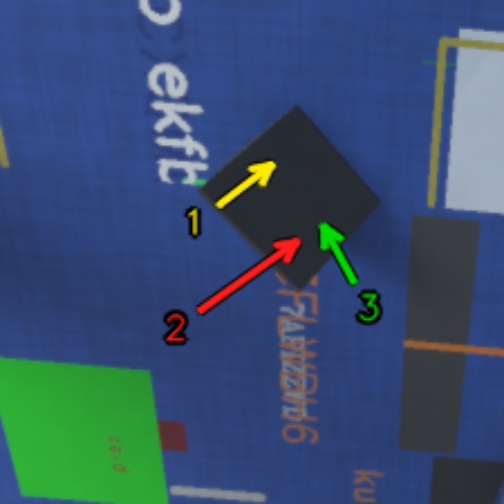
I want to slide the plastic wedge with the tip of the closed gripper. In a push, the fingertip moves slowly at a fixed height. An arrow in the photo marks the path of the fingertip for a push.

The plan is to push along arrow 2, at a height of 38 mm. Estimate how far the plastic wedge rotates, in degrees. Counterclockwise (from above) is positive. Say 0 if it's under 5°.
30

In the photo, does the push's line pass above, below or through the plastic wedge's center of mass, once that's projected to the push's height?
Below it

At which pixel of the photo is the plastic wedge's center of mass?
(292, 196)

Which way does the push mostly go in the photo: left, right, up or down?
right
